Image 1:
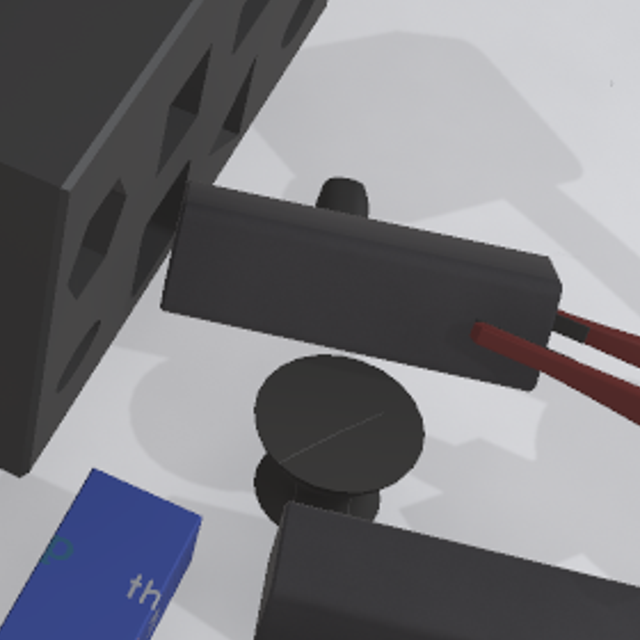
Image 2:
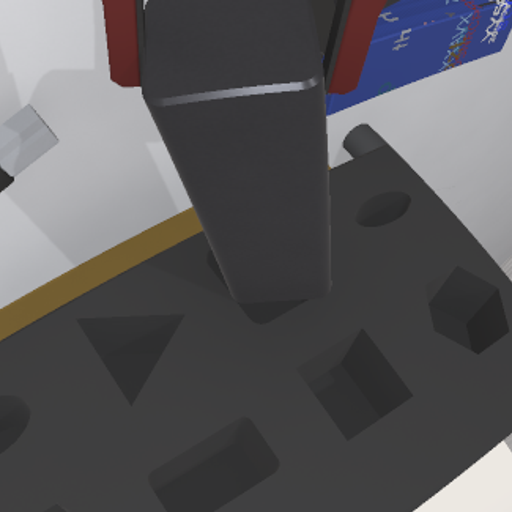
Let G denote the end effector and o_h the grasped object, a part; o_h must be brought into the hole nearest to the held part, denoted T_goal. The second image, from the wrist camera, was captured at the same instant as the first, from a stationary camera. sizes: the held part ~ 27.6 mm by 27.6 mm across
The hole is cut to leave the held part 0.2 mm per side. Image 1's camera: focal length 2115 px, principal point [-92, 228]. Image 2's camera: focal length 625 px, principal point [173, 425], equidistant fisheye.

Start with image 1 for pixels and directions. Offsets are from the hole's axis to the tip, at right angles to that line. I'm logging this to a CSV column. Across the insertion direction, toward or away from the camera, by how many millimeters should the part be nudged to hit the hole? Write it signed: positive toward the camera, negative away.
-1.9
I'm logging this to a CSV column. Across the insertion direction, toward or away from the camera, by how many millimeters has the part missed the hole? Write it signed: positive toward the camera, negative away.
1.9
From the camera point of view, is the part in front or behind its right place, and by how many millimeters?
In front, 1.9 mm
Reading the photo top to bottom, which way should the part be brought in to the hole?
Toward the top
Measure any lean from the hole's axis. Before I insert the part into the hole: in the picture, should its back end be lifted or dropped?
Dropped
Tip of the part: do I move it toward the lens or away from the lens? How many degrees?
Away from the lens, 11°
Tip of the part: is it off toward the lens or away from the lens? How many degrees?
Toward the lens, 11°
